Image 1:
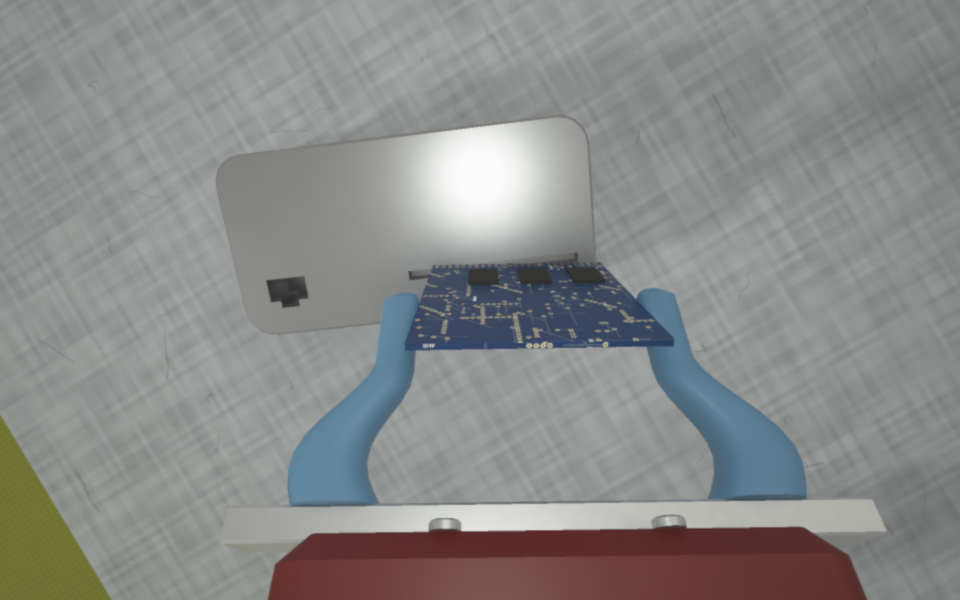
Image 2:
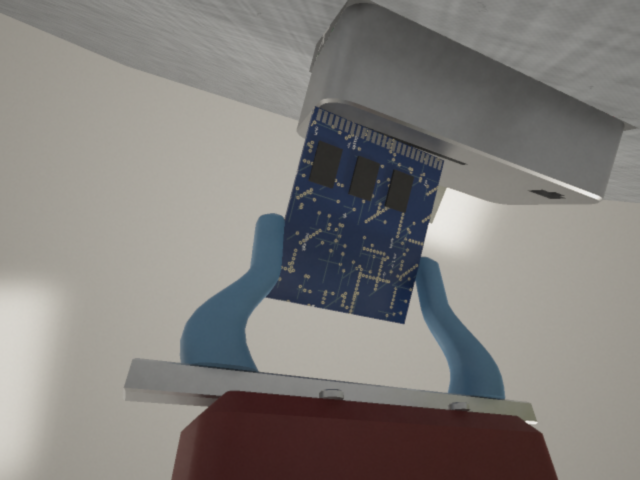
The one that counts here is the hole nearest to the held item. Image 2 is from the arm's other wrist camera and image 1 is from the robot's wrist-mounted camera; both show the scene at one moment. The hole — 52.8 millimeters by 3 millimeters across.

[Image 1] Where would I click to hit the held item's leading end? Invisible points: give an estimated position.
(516, 265)

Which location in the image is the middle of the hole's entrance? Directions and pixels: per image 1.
(492, 266)

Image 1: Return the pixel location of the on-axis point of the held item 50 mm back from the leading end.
(533, 324)

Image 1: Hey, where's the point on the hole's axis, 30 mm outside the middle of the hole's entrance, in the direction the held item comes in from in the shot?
(494, 288)

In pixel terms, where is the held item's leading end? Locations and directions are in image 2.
(383, 135)

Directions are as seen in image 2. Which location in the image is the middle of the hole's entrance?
(402, 141)

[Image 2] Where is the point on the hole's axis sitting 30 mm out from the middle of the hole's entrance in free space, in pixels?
(378, 225)

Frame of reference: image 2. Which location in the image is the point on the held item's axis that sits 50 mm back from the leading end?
(347, 280)

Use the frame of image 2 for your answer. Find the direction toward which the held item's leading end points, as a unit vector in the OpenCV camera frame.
[0.25, -0.97, 0.04]

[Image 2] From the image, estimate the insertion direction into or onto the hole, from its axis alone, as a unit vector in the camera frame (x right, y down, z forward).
[0.26, -0.97, -0.03]

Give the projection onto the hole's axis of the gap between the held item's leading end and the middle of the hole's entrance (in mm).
0.4 mm

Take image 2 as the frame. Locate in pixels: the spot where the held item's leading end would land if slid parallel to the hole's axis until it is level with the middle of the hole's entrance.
(384, 134)

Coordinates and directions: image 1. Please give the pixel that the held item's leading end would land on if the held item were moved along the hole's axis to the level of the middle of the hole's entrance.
(516, 265)

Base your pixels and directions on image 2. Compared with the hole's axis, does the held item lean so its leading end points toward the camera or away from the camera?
away

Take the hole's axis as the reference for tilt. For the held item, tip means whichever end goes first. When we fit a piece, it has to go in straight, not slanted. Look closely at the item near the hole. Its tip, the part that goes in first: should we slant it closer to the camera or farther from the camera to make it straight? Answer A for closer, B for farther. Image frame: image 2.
A

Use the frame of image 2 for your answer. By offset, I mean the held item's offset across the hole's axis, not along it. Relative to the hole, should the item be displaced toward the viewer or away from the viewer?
Away from the viewer

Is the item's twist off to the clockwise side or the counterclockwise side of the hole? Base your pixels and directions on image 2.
clockwise

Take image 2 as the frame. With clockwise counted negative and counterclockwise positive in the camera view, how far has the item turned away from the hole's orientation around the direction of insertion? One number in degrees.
-6°

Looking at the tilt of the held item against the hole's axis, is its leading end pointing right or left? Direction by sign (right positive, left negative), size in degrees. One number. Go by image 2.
-1

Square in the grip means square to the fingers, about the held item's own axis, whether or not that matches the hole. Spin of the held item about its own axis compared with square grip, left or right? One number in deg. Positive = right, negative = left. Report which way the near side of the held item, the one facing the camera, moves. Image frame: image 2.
0

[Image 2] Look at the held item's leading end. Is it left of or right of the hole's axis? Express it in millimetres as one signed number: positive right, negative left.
-6.5
